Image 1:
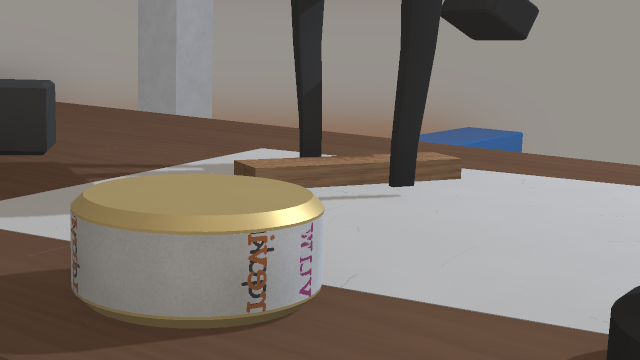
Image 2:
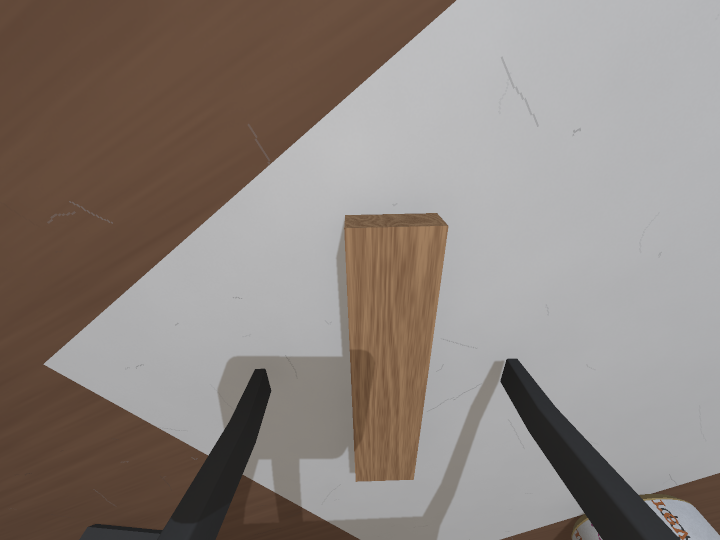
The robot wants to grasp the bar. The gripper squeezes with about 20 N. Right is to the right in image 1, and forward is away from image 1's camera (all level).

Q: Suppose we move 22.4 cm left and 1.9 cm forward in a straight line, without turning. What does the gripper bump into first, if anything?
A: The bar
